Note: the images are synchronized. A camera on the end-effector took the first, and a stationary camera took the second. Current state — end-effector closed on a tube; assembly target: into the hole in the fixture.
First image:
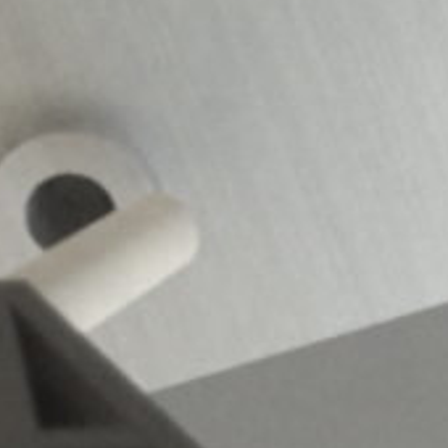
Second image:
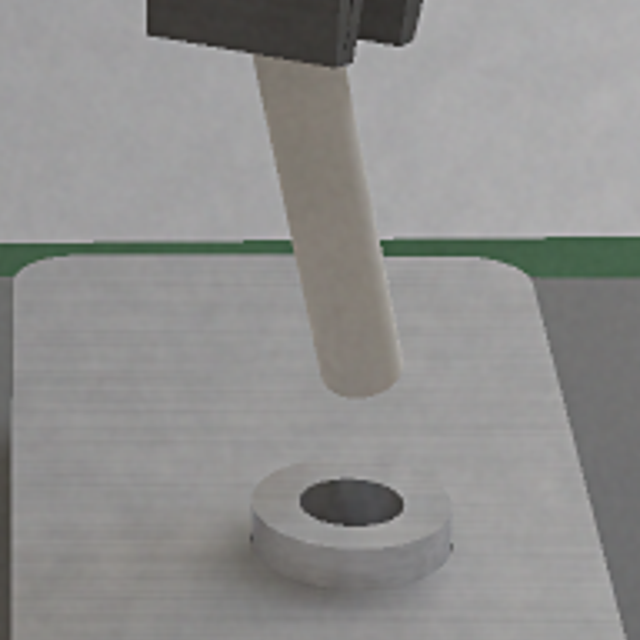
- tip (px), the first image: (161, 231)
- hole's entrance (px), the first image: (70, 217)
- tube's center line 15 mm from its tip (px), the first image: (82, 280)
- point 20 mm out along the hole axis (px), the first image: (46, 300)
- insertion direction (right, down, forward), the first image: [0.17, -0.30, 0.94]
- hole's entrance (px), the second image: (351, 502)
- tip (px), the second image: (361, 367)
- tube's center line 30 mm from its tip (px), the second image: (312, 125)
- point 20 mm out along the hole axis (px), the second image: (357, 295)
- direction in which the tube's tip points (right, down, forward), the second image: [0.22, 0.73, 0.64]
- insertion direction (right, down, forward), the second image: [0.02, 0.93, 0.36]
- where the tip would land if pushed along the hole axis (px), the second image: (358, 454)
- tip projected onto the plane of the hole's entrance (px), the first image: (166, 198)
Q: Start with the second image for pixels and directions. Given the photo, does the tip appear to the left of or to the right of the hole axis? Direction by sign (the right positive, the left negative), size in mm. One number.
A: 0.5
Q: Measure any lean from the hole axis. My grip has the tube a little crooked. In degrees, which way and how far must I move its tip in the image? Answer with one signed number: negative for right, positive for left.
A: 9°
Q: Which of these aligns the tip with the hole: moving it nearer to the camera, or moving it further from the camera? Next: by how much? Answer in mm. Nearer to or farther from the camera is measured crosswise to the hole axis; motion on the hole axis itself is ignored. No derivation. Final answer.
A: nearer, 9.6 mm
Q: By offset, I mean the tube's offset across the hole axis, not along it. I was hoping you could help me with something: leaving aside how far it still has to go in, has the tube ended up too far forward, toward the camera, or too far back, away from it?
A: back
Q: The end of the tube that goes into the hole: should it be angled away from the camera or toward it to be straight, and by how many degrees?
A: Toward the camera, 21°
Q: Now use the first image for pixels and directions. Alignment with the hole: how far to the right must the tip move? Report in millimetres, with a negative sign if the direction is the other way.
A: -8.6
